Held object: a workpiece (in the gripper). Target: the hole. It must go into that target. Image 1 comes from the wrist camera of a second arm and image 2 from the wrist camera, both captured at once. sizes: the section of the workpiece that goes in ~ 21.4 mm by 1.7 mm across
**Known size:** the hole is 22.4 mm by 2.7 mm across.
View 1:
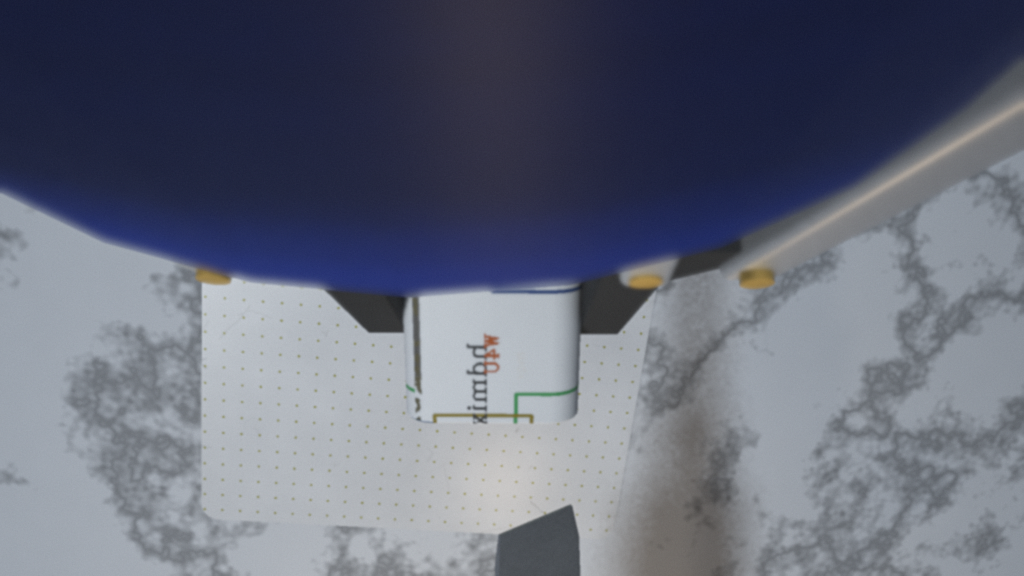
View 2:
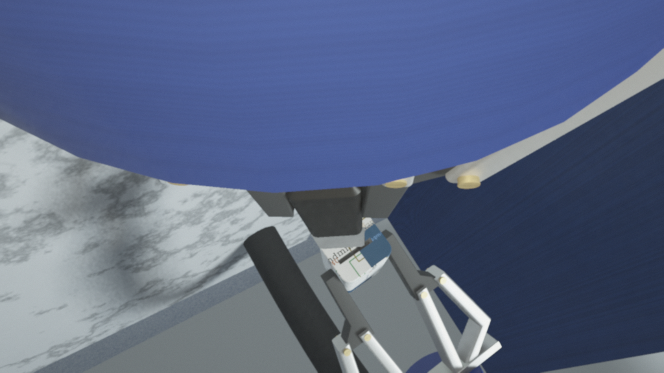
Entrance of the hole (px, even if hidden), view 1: [501, 395]
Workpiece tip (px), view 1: [536, 519]
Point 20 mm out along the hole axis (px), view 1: [501, 482]
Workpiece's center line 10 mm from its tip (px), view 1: [538, 559]
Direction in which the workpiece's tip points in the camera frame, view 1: [-0.05, -0.96, -0.28]
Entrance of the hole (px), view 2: [355, 251]
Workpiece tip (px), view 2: [342, 246]
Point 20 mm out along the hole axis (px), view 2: [356, 244]
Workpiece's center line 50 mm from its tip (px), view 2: [337, 229]
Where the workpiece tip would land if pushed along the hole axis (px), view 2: [342, 256]
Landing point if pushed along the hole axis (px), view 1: [538, 391]
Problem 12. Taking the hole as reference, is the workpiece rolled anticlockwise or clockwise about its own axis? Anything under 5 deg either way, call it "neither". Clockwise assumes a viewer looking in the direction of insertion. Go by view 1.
Clockwise
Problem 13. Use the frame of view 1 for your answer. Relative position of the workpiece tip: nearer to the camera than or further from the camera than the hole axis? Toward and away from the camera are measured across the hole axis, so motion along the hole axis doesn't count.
Further
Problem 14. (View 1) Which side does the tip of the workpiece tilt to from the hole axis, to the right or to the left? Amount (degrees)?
Left, 4 deg
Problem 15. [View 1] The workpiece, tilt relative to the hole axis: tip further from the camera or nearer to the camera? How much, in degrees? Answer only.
0 deg
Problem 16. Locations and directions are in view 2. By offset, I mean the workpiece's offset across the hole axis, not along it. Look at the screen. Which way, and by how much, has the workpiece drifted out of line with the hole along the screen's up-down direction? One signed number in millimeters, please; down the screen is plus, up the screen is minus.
+2.9 mm
